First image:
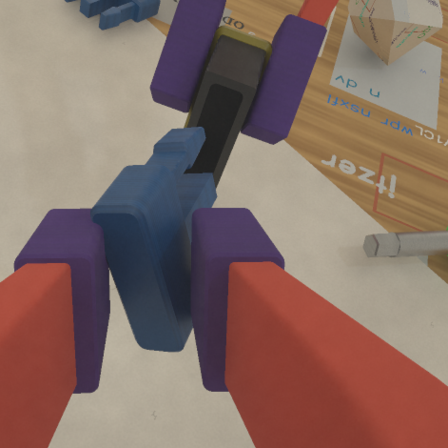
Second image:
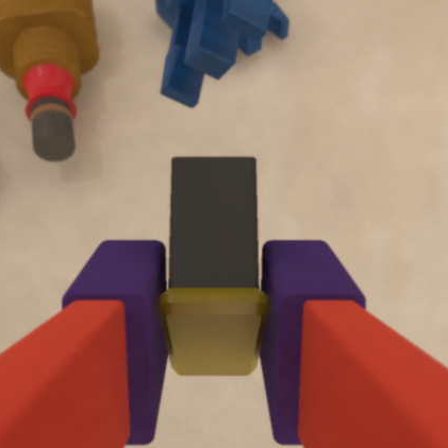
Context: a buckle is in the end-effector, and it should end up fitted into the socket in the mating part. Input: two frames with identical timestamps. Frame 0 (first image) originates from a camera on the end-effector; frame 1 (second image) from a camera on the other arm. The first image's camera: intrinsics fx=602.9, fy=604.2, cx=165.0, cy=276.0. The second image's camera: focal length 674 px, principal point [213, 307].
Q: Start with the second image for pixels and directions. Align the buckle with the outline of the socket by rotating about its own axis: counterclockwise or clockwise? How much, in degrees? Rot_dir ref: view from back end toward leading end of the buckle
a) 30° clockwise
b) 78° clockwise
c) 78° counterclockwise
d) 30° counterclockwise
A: a

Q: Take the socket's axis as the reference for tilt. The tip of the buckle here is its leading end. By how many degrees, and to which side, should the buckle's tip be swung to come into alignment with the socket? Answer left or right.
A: 8 degrees, right

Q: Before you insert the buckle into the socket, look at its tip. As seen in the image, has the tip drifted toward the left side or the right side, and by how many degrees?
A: The left side, 8 degrees

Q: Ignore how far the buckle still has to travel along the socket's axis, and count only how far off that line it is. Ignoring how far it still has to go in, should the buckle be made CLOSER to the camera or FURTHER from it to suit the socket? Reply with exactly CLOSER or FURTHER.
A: FURTHER

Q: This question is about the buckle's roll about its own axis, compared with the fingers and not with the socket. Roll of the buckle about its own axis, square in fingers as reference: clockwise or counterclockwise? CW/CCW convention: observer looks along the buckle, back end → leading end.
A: counterclockwise

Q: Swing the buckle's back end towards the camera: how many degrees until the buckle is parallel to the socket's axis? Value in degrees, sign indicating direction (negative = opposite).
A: 0

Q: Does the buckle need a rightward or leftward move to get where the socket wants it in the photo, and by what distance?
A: Rightward, 0.9 mm
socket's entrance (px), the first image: [208, 140]
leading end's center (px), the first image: [199, 184]
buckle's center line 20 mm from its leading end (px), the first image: [168, 236]
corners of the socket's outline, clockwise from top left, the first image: [211, 81], [245, 93], [206, 191], [177, 180]
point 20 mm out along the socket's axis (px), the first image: [194, 184]
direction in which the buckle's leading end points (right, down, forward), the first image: [0.35, -0.63, 0.70]
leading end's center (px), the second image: [209, 65]
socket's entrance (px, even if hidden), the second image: [213, 211]
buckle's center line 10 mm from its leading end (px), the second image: [216, 22]
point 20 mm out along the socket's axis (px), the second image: [214, 115]
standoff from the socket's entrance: 26.8 mm
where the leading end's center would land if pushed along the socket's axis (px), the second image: [208, 195]
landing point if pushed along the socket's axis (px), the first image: [219, 123]
